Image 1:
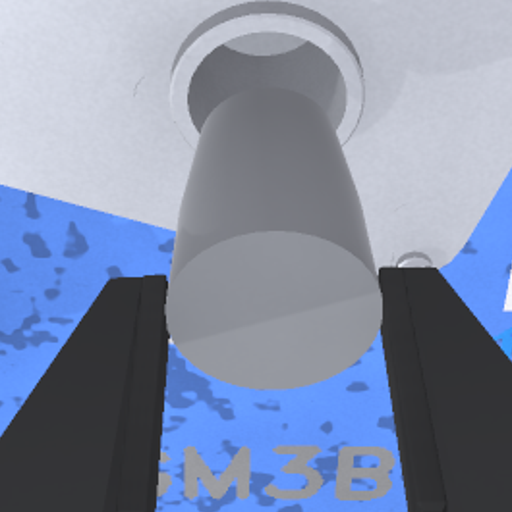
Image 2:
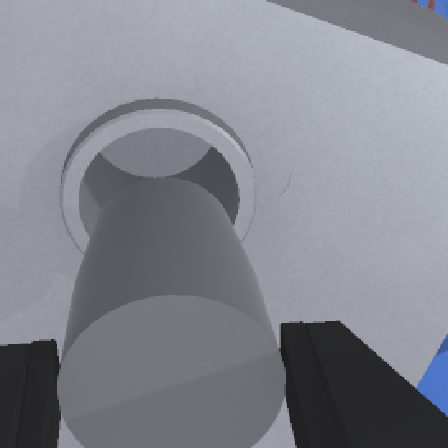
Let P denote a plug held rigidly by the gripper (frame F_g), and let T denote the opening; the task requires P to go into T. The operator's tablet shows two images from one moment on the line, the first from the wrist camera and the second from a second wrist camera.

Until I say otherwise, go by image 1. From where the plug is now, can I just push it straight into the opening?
Yes. It's lined up and straight, so push it straight in.
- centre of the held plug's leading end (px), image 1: x=268, y=145
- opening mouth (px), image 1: x=267, y=100
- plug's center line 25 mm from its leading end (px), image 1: x=273, y=289
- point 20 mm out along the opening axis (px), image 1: x=270, y=197
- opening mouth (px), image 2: x=159, y=202
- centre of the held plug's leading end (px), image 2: x=162, y=240
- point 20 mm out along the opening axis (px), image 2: x=164, y=286
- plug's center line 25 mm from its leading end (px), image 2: x=171, y=367
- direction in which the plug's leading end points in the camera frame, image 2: [-0.09, -0.50, 0.86]
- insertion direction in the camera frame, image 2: [-0.09, -0.50, 0.86]
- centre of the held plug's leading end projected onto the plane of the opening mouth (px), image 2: x=160, y=202
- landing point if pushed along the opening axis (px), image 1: x=266, y=101
